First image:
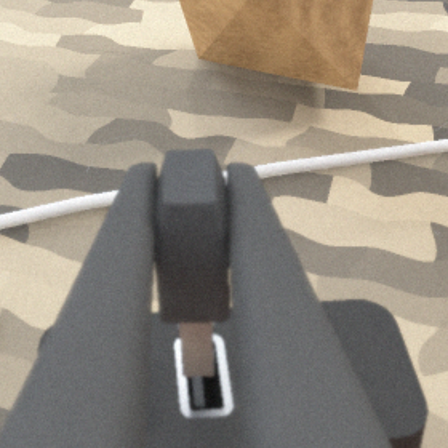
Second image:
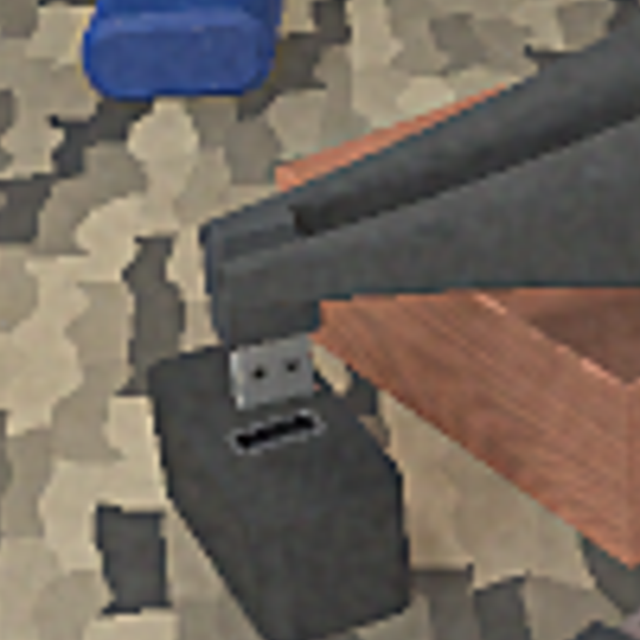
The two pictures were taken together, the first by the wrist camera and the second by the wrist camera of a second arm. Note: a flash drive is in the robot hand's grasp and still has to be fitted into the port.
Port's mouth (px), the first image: [202, 374]
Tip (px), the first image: [198, 343]
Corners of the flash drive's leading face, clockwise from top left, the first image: [182, 312], [212, 311], [214, 377], [181, 377]
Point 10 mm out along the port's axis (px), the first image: [203, 326]
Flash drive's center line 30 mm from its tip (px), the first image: [189, 177]
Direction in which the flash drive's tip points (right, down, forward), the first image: [0.04, 0.86, 0.52]
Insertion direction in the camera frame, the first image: [0.00, 0.86, 0.51]
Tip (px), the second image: [275, 393]
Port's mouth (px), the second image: [275, 432]
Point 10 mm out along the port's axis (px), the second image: [268, 377]
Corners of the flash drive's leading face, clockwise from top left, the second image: [234, 395], [308, 377], [316, 392], [242, 410]
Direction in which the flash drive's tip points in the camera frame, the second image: [0.08, 0.76, 0.65]
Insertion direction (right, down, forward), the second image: [0.09, 0.78, 0.62]
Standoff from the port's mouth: 7.3 mm
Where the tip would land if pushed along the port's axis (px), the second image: [281, 433]
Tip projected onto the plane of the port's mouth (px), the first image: [197, 377]

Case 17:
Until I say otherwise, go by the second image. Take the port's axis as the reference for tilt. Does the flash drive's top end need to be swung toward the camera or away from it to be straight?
The top end needs to be swung away from the camera.

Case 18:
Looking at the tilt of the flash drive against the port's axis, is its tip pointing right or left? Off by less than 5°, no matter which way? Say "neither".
neither

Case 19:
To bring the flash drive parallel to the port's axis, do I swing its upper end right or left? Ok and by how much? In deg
Left, 0.8°

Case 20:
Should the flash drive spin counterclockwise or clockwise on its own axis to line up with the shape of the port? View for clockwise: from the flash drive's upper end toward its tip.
Counterclockwise

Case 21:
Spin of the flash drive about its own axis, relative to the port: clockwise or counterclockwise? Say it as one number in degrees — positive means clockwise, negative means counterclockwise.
4.9

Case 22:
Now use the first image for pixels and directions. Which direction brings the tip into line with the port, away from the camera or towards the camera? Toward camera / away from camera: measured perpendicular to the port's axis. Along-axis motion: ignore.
Away

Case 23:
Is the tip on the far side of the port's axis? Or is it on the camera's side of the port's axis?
Camera's side
